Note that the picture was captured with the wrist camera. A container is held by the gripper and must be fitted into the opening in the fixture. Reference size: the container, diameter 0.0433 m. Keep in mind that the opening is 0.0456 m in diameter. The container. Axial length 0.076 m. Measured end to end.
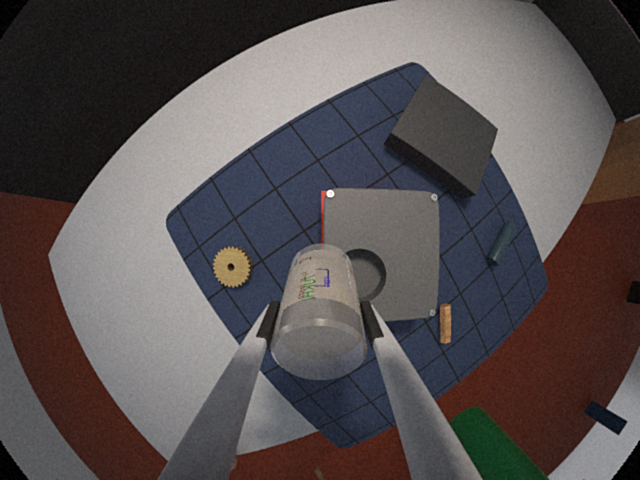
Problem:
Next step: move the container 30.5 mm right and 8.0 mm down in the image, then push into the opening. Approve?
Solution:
Not yet. Swing the container's tail end 23° up in the image, pivoting on its leading end. Then make that move, and guide it straight in.
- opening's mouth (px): (359, 276)
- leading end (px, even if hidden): (321, 270)
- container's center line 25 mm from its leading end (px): (320, 291)
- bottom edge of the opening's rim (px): (358, 303)
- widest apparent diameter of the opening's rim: 56 px
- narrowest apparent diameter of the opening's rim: 54 px
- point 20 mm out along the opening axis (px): (363, 280)
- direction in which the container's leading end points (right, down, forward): [0.02, -0.39, 0.92]
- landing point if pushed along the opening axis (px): (321, 267)
